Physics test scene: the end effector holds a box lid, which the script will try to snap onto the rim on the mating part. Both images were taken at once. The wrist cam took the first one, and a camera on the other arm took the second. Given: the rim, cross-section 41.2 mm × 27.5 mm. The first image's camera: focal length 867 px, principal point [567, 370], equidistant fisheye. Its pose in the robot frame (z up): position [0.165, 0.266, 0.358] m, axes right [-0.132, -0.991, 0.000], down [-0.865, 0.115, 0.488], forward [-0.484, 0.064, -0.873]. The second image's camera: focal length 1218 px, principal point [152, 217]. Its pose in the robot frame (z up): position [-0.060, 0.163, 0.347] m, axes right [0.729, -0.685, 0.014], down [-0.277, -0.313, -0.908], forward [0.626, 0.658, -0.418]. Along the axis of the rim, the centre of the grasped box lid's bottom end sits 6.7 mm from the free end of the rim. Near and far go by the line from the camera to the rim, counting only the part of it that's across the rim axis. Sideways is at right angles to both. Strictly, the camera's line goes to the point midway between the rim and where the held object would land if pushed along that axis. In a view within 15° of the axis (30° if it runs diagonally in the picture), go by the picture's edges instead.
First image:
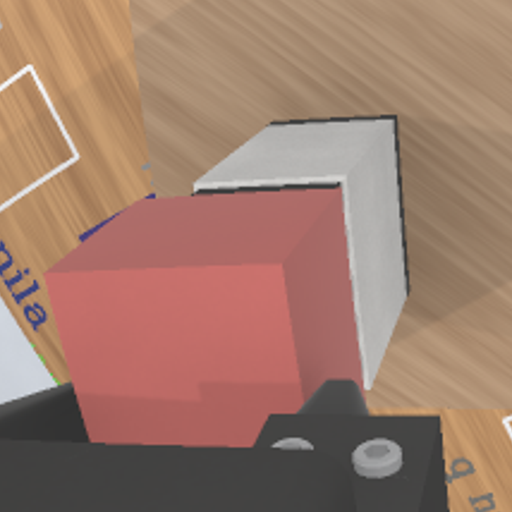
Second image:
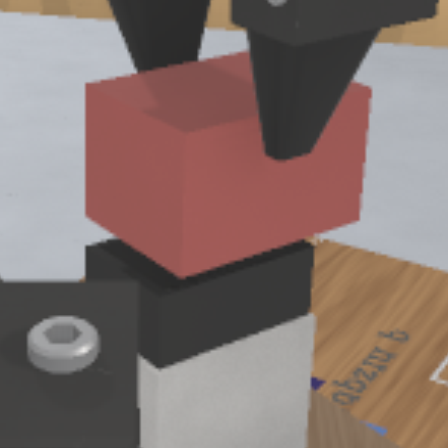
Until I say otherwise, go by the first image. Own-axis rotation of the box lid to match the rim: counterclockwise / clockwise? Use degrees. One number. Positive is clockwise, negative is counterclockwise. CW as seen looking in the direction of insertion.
0

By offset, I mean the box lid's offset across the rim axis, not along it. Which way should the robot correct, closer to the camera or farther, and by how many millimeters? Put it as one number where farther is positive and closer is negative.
+4.6 mm

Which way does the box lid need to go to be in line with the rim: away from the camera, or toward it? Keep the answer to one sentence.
It needs to go away from the camera.

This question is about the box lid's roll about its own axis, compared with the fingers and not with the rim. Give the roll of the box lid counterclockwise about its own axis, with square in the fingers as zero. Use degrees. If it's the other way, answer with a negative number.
0
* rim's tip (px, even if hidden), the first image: [253, 331]
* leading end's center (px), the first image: [258, 333]
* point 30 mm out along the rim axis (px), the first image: [190, 427]
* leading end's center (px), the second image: [222, 220]
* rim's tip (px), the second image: [200, 246]
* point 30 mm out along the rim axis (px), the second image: [204, 113]
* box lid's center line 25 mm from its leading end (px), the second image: [227, 107]
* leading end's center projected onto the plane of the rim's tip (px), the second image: [221, 248]
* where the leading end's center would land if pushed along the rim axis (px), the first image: [270, 315]
